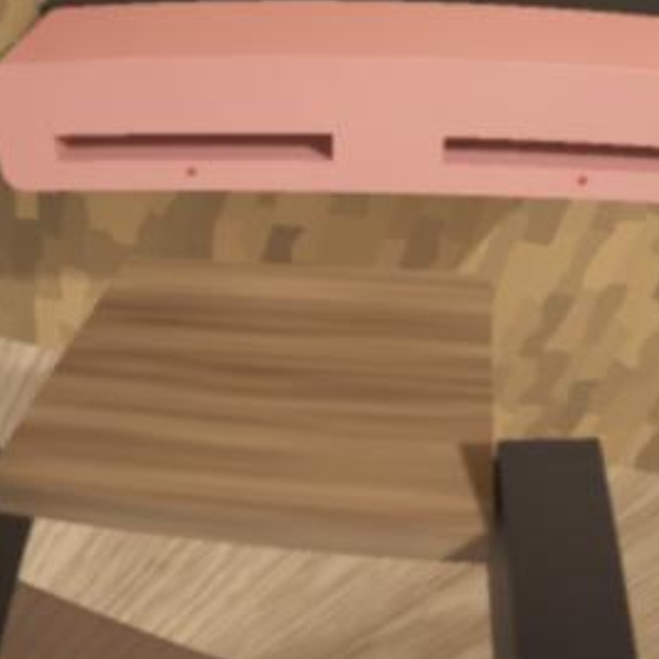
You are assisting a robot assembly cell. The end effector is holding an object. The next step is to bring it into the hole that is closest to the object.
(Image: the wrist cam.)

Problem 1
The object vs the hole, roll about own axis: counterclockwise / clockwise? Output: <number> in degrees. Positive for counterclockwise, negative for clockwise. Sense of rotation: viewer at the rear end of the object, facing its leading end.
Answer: 1.6

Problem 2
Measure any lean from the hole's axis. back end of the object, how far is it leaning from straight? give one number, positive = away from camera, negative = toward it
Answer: -3.3°

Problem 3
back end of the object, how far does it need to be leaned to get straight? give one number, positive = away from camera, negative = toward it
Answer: +3.3°

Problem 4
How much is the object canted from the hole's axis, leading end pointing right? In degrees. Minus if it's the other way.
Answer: 6.5

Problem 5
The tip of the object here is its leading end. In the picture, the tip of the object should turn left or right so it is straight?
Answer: left
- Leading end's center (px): (303, 279)
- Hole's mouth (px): (189, 146)
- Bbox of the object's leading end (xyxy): [128, 256, 491, 304]
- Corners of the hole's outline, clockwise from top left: (52, 135), (333, 133), (333, 161), (58, 161)
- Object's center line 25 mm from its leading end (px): (273, 368)
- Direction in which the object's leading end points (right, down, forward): [0.09, -0.53, 0.84]
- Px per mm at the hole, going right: 4.5
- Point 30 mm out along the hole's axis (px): (157, 220)
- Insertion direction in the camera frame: [0.00, -0.61, 0.79]
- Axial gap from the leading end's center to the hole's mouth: 47 mm
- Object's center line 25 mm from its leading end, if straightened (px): (289, 380)
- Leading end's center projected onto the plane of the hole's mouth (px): (323, 150)
